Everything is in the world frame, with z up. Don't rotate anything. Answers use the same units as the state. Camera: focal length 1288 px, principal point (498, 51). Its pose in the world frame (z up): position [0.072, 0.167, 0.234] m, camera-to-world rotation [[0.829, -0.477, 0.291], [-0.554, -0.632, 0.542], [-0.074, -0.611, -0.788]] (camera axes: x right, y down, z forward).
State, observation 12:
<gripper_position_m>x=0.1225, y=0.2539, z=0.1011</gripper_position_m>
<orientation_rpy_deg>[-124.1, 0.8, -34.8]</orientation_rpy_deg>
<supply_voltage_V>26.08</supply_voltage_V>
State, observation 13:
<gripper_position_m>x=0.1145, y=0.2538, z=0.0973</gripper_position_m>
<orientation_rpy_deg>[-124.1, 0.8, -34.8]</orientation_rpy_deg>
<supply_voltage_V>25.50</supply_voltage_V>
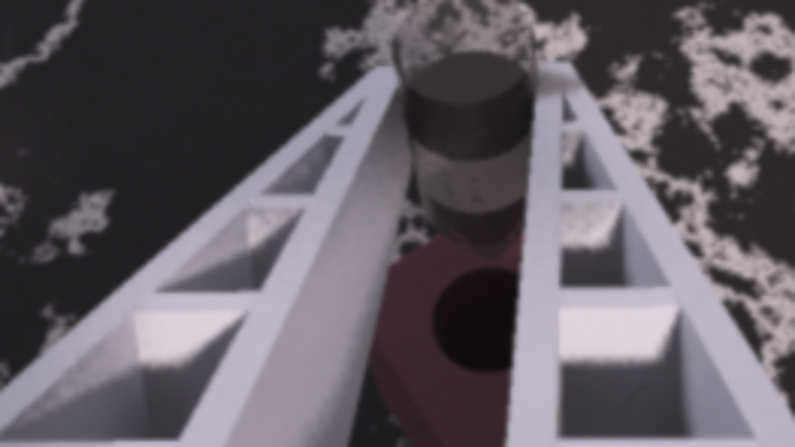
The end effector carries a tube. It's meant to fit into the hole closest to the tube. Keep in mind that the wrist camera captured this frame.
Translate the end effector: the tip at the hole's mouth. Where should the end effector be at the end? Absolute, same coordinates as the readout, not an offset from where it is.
x=0.1124, y=0.2541, z=0.0755
